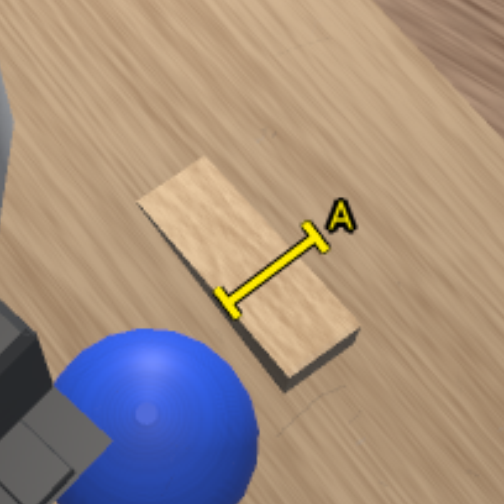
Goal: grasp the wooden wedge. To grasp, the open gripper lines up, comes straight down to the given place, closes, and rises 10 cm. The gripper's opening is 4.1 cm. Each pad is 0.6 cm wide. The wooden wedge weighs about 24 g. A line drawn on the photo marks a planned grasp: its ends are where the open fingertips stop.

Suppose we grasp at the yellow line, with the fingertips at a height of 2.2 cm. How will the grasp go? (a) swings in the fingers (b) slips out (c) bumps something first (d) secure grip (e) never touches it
e
